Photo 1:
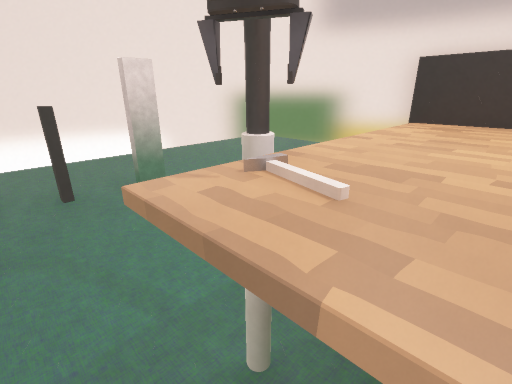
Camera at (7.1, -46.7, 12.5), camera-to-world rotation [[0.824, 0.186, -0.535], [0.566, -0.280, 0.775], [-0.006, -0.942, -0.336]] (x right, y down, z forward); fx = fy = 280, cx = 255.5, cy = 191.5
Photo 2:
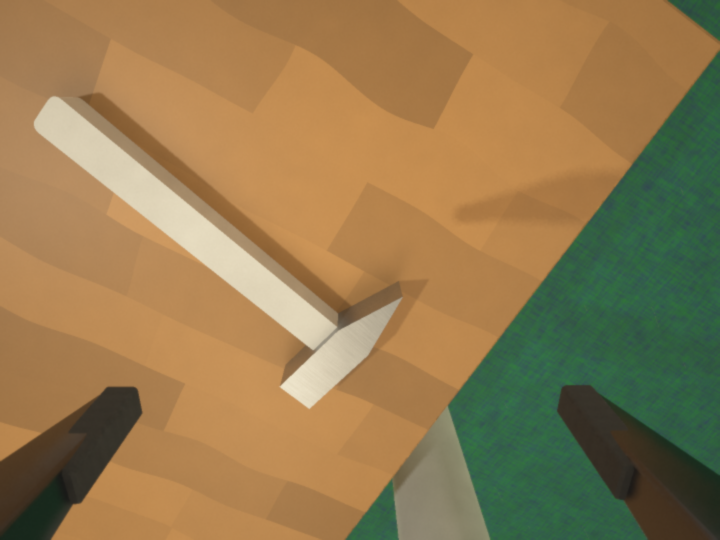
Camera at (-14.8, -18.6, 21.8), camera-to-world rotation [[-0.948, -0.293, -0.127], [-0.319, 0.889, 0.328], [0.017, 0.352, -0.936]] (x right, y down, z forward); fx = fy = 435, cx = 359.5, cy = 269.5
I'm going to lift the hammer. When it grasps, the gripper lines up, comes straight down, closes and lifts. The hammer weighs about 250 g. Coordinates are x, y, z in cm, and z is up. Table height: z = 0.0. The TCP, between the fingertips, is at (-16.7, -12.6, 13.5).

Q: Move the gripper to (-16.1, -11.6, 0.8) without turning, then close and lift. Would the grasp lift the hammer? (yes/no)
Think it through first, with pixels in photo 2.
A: Open fingertips: (240, 253) and (429, 254)
Their height above the table: 0.8 cm
Way in: a finger hits the hammer at (222, 251).
Answer: no
